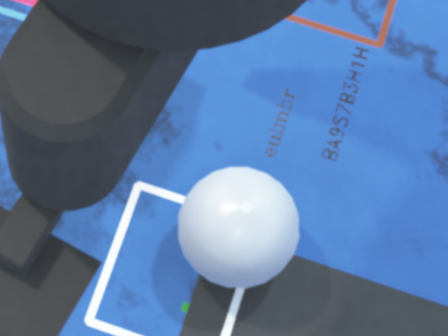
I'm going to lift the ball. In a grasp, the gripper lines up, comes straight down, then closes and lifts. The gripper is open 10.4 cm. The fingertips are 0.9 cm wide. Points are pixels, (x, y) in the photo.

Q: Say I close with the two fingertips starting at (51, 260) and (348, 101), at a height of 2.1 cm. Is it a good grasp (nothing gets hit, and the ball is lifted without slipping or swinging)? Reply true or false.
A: false
